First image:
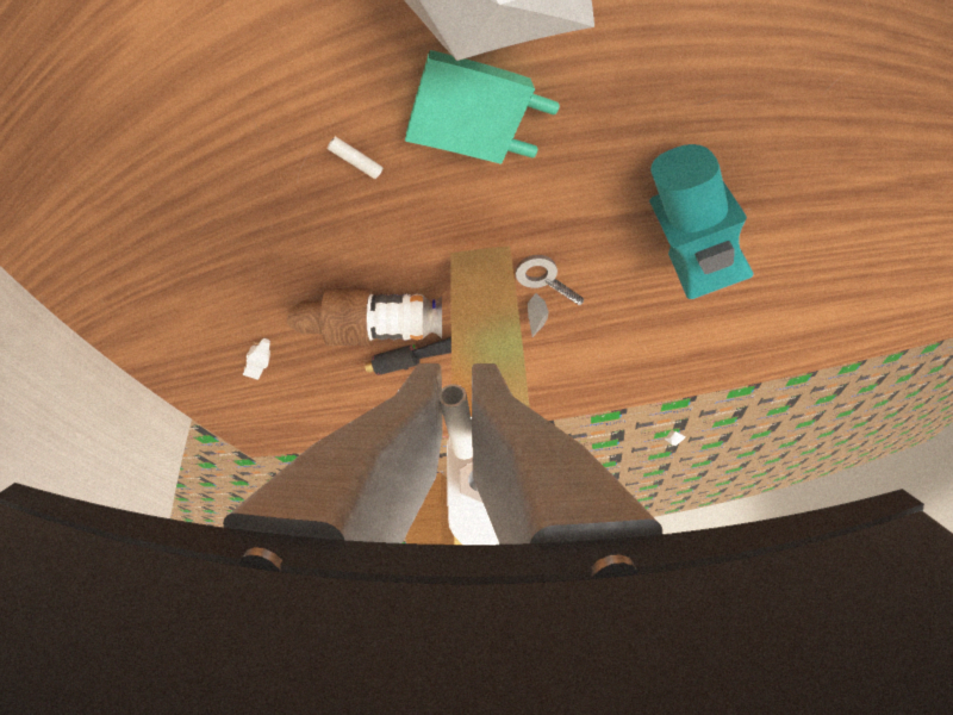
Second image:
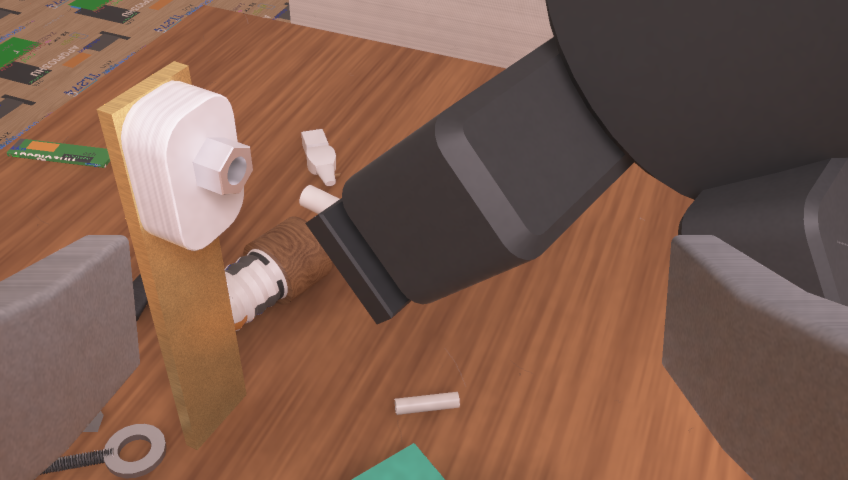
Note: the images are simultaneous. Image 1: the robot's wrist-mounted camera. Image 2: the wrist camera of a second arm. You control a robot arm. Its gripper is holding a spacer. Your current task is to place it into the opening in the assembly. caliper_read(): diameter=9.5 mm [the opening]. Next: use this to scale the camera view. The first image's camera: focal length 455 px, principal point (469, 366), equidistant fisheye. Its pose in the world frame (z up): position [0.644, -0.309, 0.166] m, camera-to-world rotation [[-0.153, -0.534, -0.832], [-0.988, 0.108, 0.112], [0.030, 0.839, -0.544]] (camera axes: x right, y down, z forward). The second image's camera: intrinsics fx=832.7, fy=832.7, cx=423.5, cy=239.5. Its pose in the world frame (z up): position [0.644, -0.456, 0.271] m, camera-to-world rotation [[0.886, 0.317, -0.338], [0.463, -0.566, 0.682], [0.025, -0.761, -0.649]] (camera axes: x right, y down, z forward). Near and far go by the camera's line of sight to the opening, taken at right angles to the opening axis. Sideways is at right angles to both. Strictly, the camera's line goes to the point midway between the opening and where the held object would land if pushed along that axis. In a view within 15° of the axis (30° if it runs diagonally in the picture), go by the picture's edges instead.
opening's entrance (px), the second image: (237, 170)
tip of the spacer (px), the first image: (465, 448)
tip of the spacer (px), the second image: (306, 195)
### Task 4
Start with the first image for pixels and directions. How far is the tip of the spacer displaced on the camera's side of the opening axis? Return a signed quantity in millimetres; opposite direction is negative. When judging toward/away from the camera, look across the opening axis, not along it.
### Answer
-2.0
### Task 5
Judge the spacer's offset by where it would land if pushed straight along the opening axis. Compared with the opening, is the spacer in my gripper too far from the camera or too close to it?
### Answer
It's too far from the camera.
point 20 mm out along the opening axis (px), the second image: (289, 189)
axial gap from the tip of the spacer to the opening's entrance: 24.9 mm
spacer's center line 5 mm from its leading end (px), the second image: (319, 201)
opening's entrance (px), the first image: (481, 479)
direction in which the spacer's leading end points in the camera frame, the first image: [0.10, 0.61, 0.78]
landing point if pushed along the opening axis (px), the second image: (241, 171)
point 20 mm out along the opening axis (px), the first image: (473, 458)
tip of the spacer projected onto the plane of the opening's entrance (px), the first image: (476, 475)
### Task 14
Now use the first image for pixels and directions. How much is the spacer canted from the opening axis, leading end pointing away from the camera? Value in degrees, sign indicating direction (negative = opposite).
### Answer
-4
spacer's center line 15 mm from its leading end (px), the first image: (458, 422)
